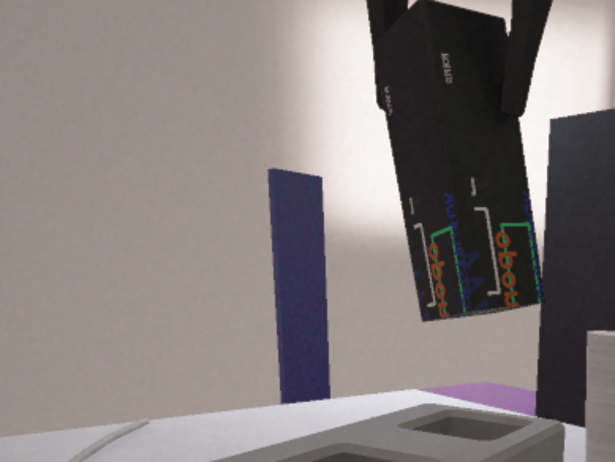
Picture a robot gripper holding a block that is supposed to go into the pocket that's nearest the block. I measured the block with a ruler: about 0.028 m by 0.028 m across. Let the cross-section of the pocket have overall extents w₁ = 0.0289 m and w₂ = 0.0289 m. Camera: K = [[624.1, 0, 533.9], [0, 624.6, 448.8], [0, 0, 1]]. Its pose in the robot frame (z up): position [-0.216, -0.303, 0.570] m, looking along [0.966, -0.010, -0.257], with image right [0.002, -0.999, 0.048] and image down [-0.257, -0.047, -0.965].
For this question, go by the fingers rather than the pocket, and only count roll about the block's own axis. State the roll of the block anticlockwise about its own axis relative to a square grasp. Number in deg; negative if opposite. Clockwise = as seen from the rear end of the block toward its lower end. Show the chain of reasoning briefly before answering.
Across its lower end, its midline runs from (444, 317) to (518, 308)
Square in the fingers, that would run from (459, 314) to (503, 311)
So it's rolled about 26° clockwise
So: -26

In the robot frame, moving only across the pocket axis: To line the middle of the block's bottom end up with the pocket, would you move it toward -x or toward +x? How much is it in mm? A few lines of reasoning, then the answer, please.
Move to the right ≈ -4.0 mm, along [0.09, -1.00, 0.00]
Move away from the viewer ≈ -4.6 mm, along [1.00, 0.09, 0.00]
x: -4.0 × 0.09 + -4.6 × 1.0 = -5.0 mm
So: 5.0 mm -x

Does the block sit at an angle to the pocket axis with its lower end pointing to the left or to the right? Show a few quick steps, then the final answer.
Lower end at (483, 312)
50 mm back along its center line: (454, 135)
If it were straight, that would be at (487, 130)
The difference has a component of 33.3 px to the left
At about 3.56 px/mm, that's 33.3 / 3.56 = 9.4 mm
Its rear end leans asin(9.4 / 50) = 11° that way, so its lower end points to the right
So: right

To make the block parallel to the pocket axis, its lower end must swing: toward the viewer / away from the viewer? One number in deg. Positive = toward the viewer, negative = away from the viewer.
-5

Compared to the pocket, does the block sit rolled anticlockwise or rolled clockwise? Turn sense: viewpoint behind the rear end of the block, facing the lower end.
clockwise

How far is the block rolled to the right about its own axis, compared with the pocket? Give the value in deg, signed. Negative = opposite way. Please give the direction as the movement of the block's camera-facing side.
-26

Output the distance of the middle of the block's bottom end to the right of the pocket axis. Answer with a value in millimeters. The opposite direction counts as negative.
4.0

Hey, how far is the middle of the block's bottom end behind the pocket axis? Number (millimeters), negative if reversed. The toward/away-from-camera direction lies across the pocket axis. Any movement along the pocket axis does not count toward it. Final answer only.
4.6

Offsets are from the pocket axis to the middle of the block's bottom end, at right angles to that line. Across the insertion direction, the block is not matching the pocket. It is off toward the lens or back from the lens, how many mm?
Back from the lens, 4.6 mm.

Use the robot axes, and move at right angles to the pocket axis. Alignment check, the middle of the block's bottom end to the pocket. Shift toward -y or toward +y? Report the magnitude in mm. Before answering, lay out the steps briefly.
Move to the right ≈ -4.0 mm, along [0.09, -1.00, 0.00]
Move away from the viewer ≈ -4.6 mm, along [1.00, 0.09, 0.00]
y: -4.0 × -1.0 + -4.6 × 0.09 = 3.6 mm
So: 3.6 mm +y

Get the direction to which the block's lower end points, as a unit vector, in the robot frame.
[-0.07, -0.19, -0.98]

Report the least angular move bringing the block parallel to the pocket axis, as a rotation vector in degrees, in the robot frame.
[11, -4, 0]

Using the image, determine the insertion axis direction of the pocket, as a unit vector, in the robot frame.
[0.00, 0.00, -1.00]

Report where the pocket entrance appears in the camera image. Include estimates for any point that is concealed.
(467, 423)

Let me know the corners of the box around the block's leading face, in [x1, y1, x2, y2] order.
[419, 302, 548, 322]

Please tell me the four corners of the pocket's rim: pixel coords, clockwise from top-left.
(400, 426), (451, 410), (529, 421), (487, 439)

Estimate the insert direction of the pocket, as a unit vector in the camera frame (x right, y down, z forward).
[-0.05, 0.97, 0.26]

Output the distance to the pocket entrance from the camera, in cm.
19.3 cm

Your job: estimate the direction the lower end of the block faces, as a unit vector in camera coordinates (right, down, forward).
[0.15, 0.97, 0.18]

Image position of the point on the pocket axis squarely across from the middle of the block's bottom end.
(469, 312)

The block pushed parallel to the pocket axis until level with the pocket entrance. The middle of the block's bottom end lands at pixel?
(480, 420)
